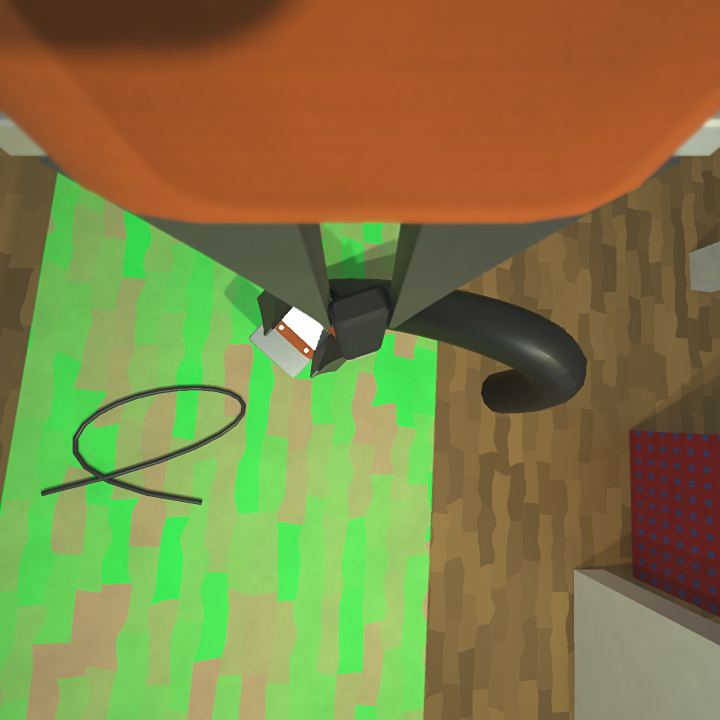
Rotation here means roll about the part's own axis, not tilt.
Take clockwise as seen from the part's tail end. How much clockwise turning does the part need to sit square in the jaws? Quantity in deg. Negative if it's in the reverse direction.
19
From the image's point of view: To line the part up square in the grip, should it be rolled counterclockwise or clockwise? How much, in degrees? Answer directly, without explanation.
19 degrees clockwise
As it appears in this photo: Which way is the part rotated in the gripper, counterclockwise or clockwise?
Counterclockwise
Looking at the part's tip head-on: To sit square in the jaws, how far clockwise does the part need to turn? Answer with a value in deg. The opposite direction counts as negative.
-19
